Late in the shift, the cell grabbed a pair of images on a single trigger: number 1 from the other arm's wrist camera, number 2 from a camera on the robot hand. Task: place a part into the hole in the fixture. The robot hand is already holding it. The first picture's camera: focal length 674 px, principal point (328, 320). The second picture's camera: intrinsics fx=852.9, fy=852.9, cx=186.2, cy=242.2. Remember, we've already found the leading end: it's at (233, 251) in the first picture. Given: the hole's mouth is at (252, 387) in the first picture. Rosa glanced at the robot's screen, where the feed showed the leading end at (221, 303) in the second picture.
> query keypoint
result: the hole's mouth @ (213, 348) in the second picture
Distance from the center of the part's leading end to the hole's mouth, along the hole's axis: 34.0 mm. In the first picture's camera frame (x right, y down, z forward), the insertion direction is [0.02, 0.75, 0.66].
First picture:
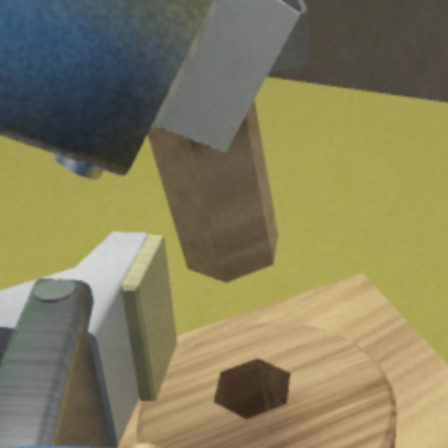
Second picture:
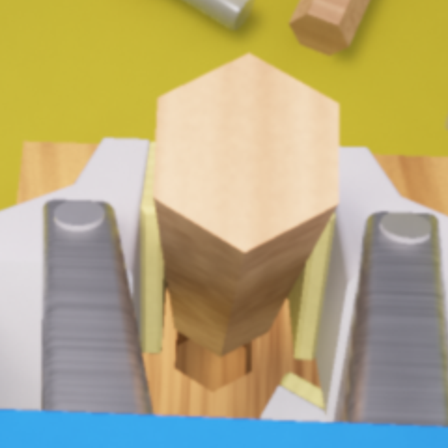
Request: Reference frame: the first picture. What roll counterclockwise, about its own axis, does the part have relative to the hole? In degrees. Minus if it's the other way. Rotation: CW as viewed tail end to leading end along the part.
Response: 0.0
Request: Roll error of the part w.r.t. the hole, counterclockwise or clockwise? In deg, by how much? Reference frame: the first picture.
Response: 0.0°
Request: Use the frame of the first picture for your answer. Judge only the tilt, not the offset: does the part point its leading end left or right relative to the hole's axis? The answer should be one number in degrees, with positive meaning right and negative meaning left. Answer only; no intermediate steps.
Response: +4.2
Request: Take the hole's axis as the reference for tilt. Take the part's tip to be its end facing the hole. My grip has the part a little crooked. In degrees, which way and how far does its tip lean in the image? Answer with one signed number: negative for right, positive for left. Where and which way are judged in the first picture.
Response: -4.2°
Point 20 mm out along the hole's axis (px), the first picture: (242, 313)
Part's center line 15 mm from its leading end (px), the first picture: (215, 174)
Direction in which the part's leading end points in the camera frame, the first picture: [0.09, 0.73, 0.68]
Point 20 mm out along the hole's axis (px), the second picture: (217, 324)
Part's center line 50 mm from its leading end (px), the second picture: (236, 211)
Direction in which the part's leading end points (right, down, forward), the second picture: [0.01, 0.25, 0.97]
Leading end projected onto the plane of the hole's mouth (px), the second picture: (214, 348)
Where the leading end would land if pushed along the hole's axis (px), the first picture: (253, 387)
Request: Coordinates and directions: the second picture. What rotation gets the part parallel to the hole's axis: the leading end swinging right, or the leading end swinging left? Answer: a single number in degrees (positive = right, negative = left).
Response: -0.8
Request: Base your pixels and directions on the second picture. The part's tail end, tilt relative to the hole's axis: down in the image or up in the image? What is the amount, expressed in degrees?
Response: Down, 4.2°
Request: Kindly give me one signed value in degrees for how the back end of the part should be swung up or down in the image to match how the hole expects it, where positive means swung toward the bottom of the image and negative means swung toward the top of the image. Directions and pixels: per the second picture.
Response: -4.2°
